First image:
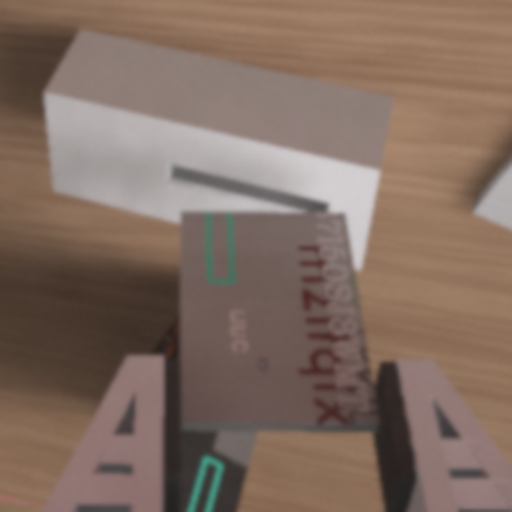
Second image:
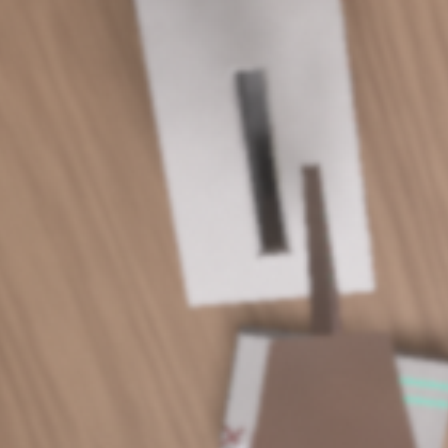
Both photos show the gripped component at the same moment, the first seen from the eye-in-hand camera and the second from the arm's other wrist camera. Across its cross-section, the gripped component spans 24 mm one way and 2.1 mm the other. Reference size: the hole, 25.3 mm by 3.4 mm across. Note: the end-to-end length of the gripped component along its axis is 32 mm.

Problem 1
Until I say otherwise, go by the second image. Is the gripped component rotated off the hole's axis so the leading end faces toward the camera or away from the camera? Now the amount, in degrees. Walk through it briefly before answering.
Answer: If it were straight, the gripped component would be seen about 34° from end-on
It's seen about 51° from end-on
Its tail end leans 51 - 34 = 17° away from the camera, so its leading end points toward the camera
So: Toward, 17 deg
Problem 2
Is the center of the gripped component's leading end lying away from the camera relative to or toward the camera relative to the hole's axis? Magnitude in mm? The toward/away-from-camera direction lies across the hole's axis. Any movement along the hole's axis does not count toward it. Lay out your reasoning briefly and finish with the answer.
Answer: The second image: leading end at (321, 232), hole at (261, 164)
The first image: leading end at (262, 215), hole at (245, 192)
Let g be the gap along the axis, d the offset away from the second image's camera, and s the offset to the right in the second image
s ≈ 7.1 mm
In the second image it looks 7.5 mm out along the axis: 0.52 g + 0.85 d - 0.04 s = 7.5
In the first image it looks 2.3 mm out along the axis: 0.77 g - 0.02 d - 0.63 s = 2.3
Solving: g = 8.9 mm, d = 3.7 mm
So: Away, 3.7 mm
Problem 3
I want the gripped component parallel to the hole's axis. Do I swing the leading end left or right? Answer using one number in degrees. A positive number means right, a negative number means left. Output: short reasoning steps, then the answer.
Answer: Leading end at (321, 232)
10 mm back along its center line: (326, 305)
If it were straight, that would be at (323, 285)
The difference has a component of 3.5 px right
At about 9.13 px/mm, that's 3.5 / 9.13 = 0.4 mm
Its tail end leans asin(0.4 / 10) = 2° that way, so its leading end points left
So: 2
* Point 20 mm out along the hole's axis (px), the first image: (211, 297)
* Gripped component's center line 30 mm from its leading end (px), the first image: (278, 412)
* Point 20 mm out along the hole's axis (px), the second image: (257, 262)
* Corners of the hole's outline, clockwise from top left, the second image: (233, 73), (261, 70), (287, 250), (260, 252)
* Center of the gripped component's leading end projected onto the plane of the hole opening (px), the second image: (319, 190)
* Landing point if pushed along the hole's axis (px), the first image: (276, 170)
